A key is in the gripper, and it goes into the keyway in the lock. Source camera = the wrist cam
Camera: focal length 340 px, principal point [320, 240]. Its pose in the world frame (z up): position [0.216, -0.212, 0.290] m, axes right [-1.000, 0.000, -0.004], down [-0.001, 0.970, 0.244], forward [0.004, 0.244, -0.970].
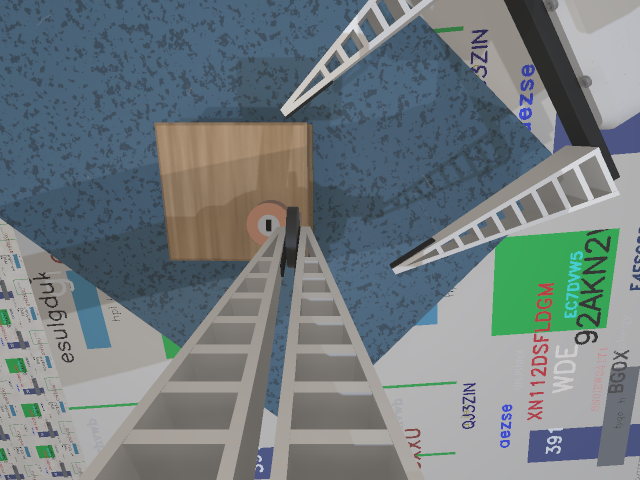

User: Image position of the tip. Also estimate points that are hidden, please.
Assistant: [299, 213]
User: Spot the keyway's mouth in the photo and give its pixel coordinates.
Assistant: [268, 225]
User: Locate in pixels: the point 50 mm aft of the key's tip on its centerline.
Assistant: [291, 246]
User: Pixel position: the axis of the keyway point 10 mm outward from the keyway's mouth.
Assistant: [266, 229]
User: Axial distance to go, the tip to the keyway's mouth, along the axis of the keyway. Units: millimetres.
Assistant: Can't tell exactly when looking along the axis: probably 9 to 29 mm. A look from the side would help.
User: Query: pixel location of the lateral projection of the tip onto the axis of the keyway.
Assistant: [260, 236]
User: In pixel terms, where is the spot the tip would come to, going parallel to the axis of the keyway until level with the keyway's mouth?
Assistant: [302, 205]
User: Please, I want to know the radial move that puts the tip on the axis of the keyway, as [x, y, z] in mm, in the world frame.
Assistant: [19.4, 11.5, 0.0]
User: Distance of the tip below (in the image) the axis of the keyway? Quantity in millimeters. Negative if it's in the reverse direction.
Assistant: -11
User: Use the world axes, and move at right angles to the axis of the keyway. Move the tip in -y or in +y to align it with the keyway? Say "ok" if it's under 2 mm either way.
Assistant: +y
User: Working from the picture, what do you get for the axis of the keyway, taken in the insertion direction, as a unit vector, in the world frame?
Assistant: [0.00, 0.00, -1.00]
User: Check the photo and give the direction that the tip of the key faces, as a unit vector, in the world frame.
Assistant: [0.00, -0.06, -1.00]
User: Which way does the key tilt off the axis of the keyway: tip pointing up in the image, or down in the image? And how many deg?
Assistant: Up, 3.7°
